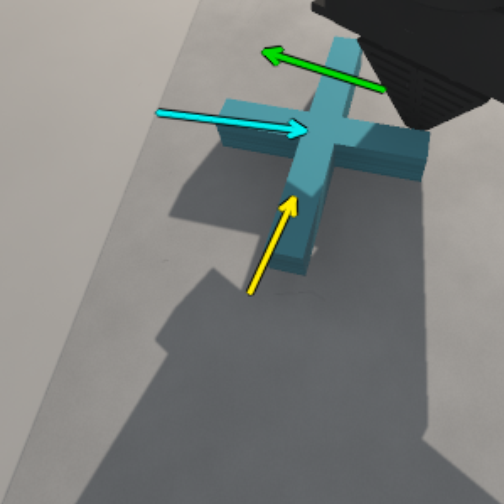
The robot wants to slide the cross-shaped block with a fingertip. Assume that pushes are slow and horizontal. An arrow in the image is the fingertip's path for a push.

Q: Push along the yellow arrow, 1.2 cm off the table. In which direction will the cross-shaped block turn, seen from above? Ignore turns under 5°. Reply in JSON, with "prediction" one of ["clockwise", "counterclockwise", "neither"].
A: {"prediction": "neither"}
